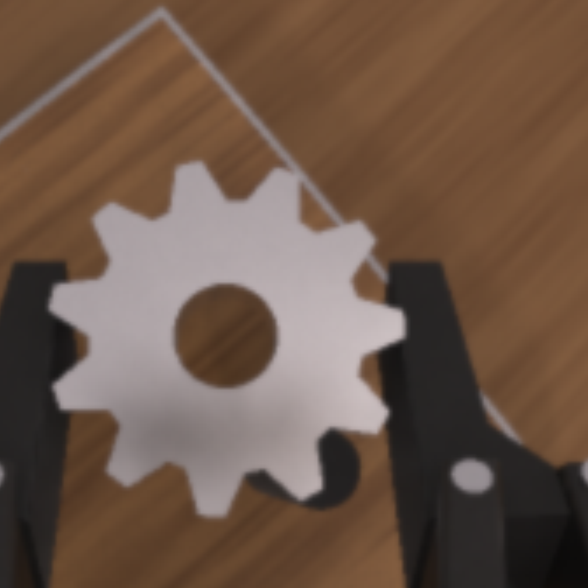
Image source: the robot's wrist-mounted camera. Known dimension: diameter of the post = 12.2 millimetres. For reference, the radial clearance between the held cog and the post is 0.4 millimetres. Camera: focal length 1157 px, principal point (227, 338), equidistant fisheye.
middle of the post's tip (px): (321, 469)
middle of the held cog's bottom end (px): (225, 346)
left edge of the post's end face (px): (281, 469)
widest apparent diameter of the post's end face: 82 px
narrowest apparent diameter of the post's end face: 79 px
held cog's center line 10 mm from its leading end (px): (225, 340)
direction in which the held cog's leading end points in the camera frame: [0.00, 0.08, 1.00]
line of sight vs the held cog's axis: 4 degrees
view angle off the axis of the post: 15 degrees
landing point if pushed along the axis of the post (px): (214, 350)

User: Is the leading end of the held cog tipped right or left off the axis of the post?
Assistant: right

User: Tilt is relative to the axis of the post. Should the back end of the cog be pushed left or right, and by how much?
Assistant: Right, 10°

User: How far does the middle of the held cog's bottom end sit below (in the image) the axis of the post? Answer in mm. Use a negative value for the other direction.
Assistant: -17.4

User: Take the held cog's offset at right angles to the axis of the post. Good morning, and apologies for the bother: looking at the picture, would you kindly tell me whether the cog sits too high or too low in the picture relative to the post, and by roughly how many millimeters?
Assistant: Too high, by 17.4 mm

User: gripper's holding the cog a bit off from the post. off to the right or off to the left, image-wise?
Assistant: to the left

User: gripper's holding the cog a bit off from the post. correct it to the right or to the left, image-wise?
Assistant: to the right

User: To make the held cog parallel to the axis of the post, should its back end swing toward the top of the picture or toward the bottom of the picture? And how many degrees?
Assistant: 1 degree down
